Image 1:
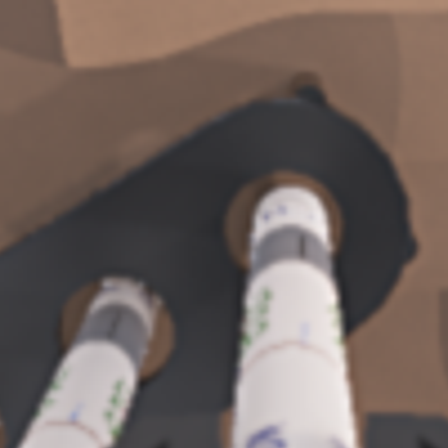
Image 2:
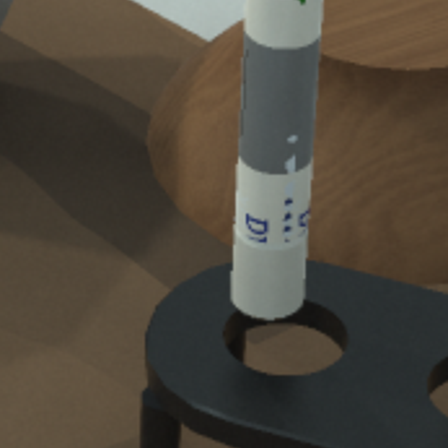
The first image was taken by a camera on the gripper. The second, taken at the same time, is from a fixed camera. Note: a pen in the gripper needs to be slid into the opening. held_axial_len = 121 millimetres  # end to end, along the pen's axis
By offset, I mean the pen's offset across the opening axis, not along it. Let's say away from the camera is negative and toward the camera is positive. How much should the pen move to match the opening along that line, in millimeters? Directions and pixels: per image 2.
-1.0 mm
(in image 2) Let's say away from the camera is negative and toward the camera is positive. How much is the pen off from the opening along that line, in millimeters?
+1.0 mm
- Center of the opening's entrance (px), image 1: (283, 230)
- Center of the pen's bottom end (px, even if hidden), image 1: (290, 220)
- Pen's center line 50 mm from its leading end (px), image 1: (291, 339)
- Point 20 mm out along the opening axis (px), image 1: (283, 268)
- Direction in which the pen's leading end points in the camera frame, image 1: [0.01, -0.06, 1.00]
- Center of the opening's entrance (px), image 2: (285, 335)
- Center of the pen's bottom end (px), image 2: (267, 302)
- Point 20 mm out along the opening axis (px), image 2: (293, 202)
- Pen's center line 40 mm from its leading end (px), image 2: (283, 21)
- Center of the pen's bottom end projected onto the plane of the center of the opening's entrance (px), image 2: (265, 339)
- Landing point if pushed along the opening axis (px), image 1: (290, 211)
